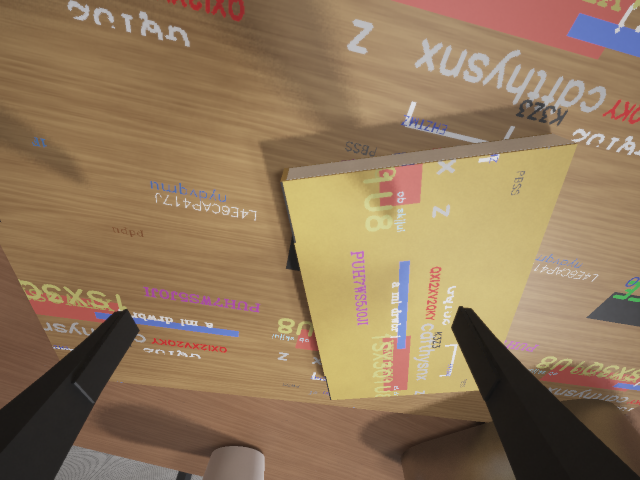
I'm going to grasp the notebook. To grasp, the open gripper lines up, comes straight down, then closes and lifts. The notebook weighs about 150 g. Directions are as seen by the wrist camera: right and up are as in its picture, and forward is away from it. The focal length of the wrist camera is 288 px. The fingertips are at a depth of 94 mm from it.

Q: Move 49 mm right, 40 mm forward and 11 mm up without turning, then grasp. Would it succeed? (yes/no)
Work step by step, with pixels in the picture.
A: Open fingertips: (294, 271) and (519, 268)
Their height above the table: 3 mm
Way in: clear.
The fingers overlap it by 10 mm from their tips.
Width at the pads: 97 mm
Once gripped, the pads press on it about 5° from head-on.
Weight: about 150 g
Center of mass: (409, 304), 20 mm horizontally from the middle of where it's gripped
The pads can hold that.
Answer: yes

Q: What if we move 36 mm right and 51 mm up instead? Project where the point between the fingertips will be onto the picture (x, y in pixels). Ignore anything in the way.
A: (403, 162)

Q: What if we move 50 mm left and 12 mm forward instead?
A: (160, 309)

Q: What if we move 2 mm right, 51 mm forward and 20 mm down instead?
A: (307, 331)

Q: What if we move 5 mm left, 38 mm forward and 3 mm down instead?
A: (289, 301)
